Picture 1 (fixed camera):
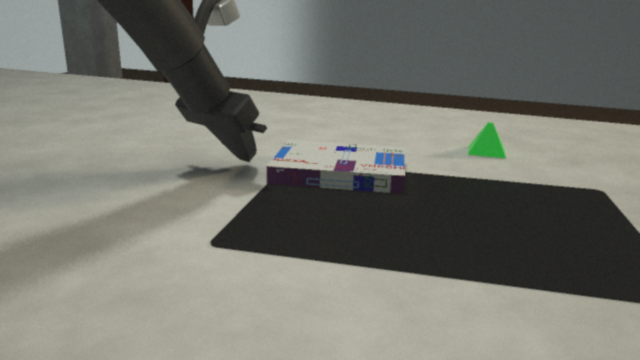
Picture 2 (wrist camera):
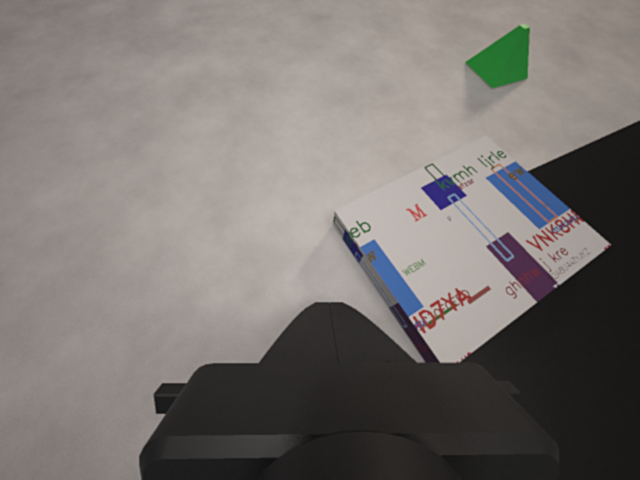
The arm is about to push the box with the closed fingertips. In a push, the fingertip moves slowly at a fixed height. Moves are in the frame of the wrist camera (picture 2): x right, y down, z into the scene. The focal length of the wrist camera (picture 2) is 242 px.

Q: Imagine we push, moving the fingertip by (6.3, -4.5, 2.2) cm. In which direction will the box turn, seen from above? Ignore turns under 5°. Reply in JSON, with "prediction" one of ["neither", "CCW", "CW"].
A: {"prediction": "CW"}

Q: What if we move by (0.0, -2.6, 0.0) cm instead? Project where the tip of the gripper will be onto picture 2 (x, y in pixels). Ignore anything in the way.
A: (328, 271)

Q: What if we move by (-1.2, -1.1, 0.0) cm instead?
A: (310, 295)

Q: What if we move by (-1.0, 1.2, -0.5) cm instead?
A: (312, 334)

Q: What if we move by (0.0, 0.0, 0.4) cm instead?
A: (328, 310)
